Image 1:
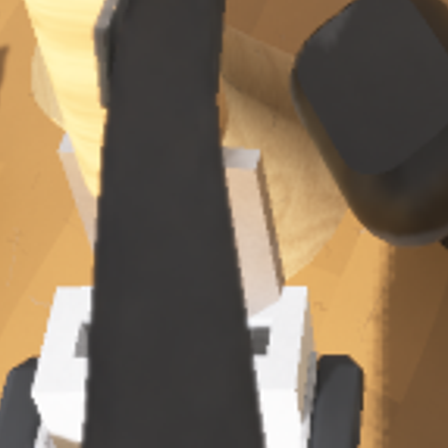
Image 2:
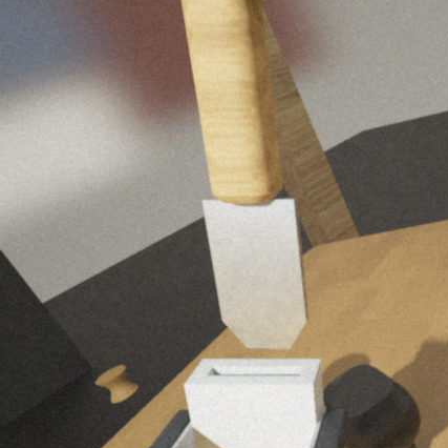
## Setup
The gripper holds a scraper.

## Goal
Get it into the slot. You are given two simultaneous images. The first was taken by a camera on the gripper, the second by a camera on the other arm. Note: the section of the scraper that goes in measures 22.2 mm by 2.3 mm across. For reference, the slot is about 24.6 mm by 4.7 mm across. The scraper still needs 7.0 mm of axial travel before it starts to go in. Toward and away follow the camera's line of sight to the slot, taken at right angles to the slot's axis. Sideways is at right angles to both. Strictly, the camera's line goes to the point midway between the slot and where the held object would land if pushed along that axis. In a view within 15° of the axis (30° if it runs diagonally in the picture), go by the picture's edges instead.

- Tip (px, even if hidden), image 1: (202, 311)
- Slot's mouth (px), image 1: (173, 337)
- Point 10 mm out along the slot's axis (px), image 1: (165, 305)
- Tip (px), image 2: (269, 347)
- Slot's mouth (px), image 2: (255, 371)
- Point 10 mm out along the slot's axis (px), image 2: (251, 338)
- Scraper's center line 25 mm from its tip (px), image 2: (257, 256)
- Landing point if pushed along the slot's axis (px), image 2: (271, 370)
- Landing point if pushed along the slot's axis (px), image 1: (207, 333)
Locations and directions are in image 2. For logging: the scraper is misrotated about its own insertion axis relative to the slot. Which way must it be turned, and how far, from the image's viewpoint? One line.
counterclockwise 6 degrees
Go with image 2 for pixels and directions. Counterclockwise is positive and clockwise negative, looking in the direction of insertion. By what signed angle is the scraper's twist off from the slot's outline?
-6°
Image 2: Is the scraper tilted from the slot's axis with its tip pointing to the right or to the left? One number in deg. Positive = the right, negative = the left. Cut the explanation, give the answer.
1
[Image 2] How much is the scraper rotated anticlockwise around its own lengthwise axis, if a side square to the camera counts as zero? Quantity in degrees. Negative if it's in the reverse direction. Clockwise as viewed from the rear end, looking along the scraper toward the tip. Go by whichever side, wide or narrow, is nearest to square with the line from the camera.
-24
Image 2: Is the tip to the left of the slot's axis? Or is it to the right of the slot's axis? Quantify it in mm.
Right, 4.2 mm
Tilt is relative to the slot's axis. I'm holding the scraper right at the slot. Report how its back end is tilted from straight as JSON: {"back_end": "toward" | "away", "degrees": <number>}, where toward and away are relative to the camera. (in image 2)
{"back_end": "away", "degrees": 2}
